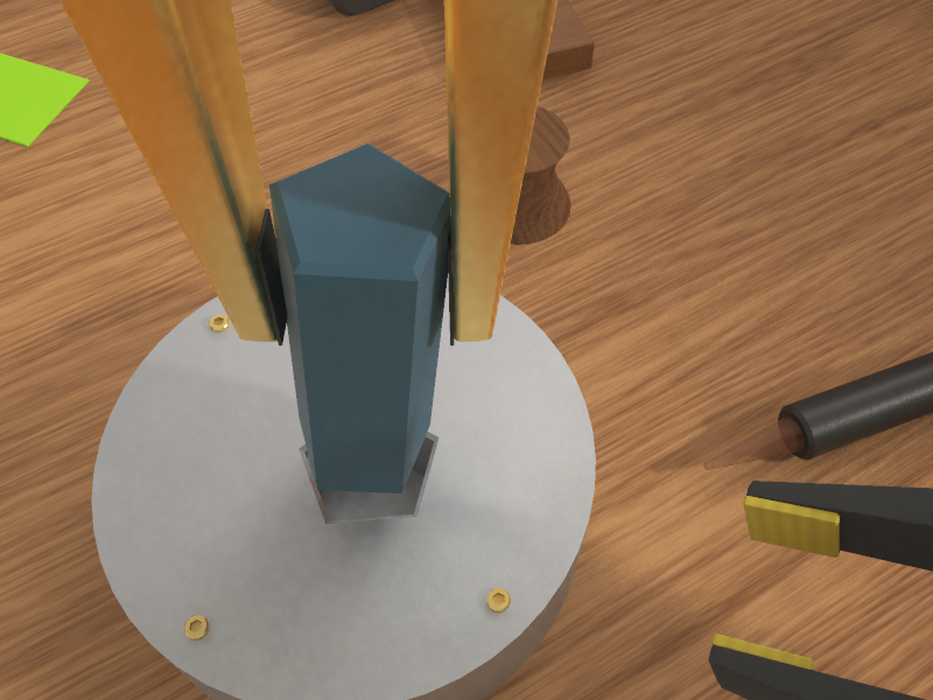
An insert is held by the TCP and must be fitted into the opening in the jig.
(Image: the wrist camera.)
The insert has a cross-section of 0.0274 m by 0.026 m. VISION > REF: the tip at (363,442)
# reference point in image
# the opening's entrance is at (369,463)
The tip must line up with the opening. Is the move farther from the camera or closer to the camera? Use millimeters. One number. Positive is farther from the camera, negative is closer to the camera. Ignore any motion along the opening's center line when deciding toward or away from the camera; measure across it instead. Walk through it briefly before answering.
Tip at (363,442), opening at (369,463)
Gap along the axis ≈ 12.1 mm
Pushed straight in, it lands at (369,468)
Its miss has a component of 4.3 px closer to the camera
Scale that way ≈ 4.09 px/mm
Offset = 4.3 / 4.09 = 1.1 mm
=> 1.1
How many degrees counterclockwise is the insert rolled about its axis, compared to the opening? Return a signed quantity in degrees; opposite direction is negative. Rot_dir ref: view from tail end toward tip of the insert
-5
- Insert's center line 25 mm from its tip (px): (363,379)
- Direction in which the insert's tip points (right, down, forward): [-0.10, 0.55, 0.83]
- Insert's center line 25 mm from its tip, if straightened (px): (349,380)
